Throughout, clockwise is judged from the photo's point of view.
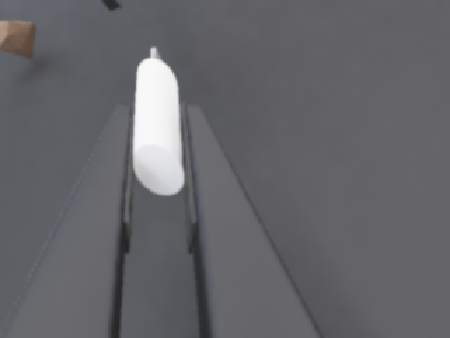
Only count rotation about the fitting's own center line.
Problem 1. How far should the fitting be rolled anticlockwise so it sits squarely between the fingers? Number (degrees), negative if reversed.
-21

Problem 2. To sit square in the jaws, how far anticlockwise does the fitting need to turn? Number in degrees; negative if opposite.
-21
